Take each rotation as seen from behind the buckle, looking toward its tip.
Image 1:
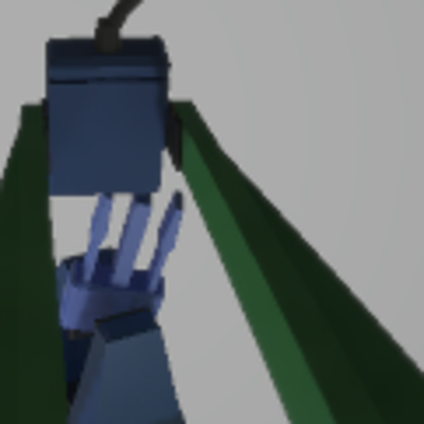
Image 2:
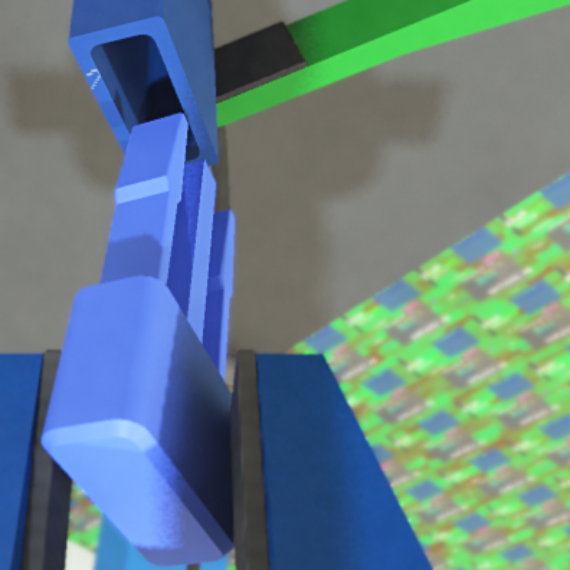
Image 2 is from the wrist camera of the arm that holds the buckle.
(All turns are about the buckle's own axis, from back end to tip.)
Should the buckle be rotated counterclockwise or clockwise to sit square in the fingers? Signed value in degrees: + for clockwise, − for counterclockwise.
+23
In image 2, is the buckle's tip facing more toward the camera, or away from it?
Away
